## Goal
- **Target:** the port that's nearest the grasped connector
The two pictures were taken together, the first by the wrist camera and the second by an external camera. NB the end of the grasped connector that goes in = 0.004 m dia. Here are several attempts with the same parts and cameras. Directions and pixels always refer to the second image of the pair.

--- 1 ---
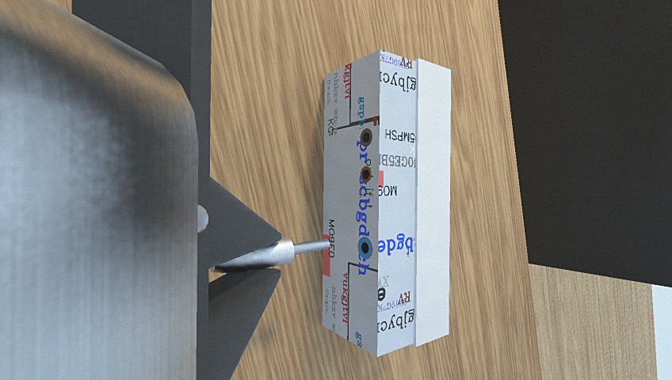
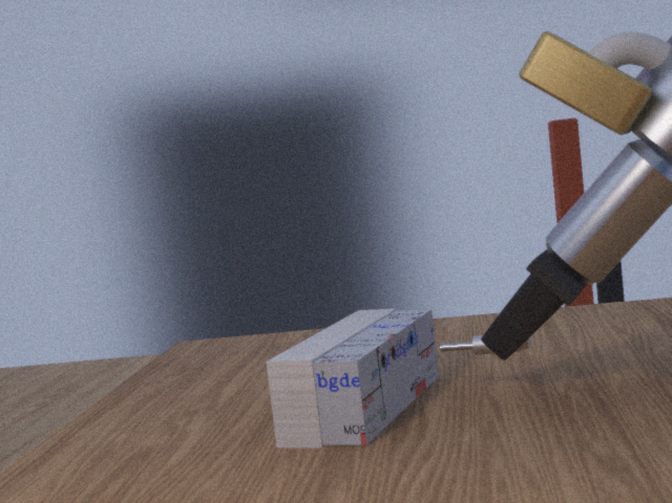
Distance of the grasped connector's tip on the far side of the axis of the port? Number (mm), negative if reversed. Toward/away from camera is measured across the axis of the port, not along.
-1
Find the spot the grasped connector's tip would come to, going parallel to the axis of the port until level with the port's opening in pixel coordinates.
x=410, y=348

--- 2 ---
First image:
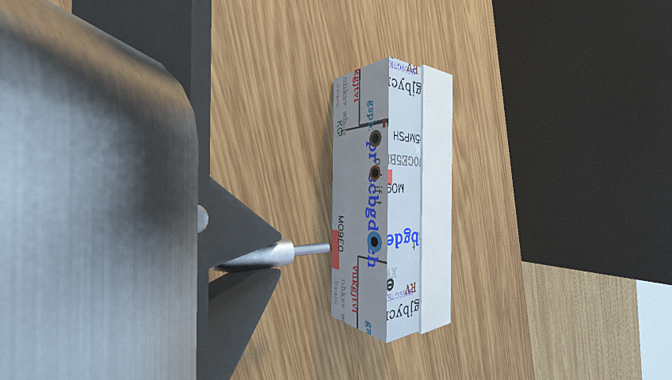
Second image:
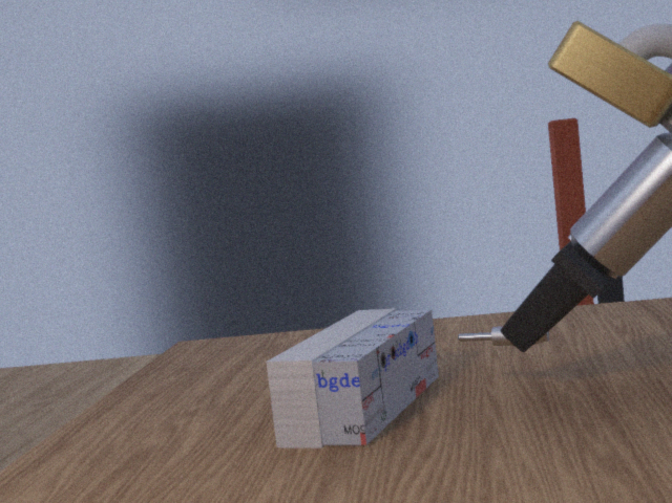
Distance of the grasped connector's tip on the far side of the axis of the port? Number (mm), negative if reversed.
0
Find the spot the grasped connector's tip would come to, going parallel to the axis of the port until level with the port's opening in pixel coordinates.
x=411, y=339

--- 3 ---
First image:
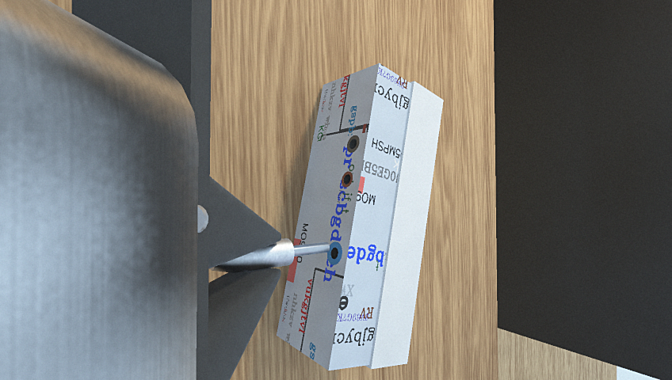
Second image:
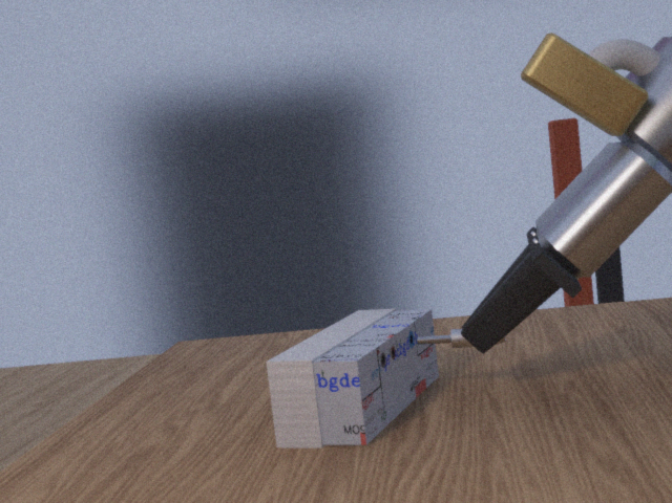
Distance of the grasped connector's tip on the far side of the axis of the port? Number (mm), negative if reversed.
-2
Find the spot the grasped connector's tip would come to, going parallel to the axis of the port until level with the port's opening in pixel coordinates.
x=410, y=341

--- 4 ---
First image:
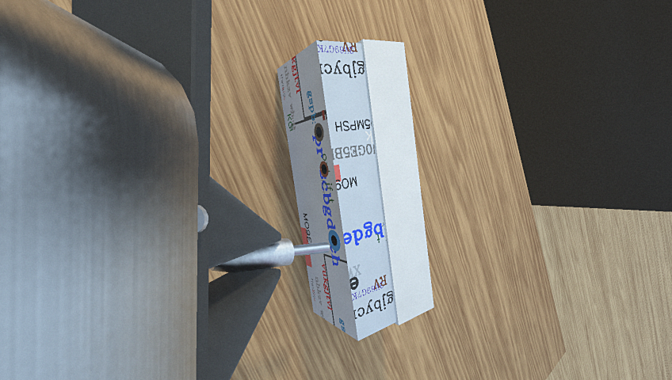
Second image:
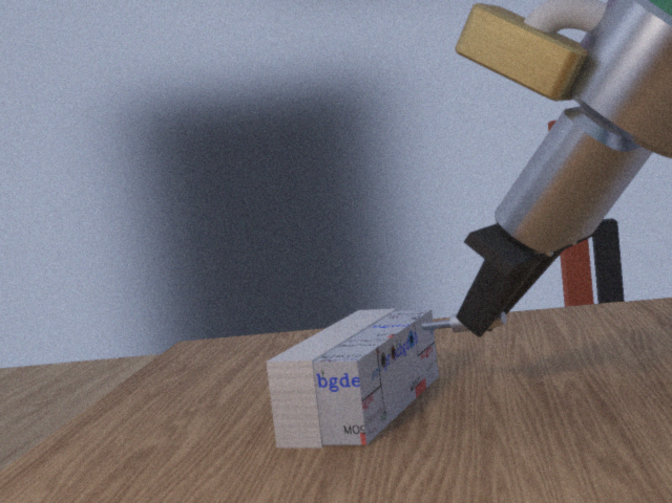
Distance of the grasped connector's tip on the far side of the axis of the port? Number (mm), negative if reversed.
-1
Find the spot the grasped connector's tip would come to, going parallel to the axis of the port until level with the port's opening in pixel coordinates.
x=409, y=327

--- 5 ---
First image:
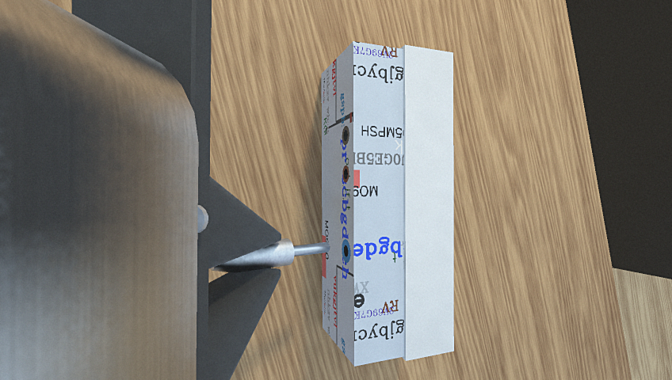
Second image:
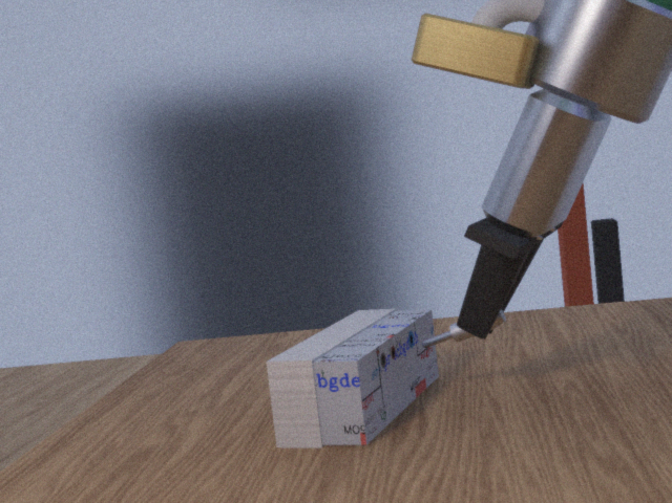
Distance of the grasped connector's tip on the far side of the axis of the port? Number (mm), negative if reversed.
-1
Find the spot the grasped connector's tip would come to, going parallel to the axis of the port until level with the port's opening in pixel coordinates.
x=410, y=345

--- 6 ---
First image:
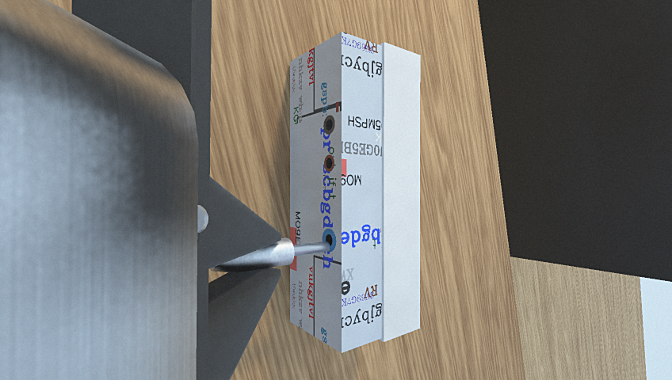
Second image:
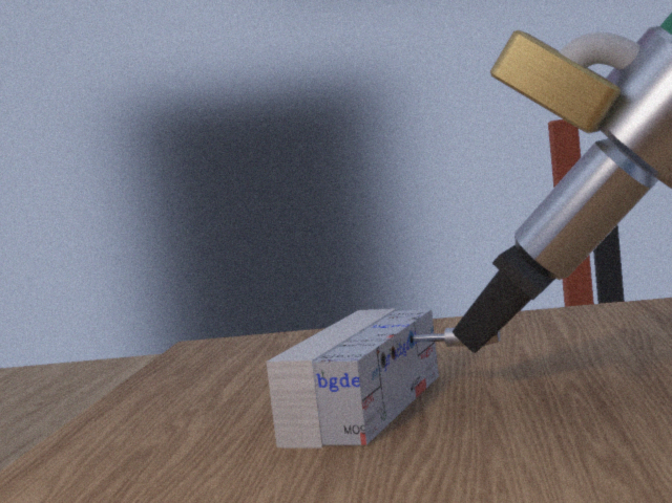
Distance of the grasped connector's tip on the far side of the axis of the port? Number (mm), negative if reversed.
2
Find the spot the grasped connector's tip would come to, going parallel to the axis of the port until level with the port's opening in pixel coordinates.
x=412, y=338
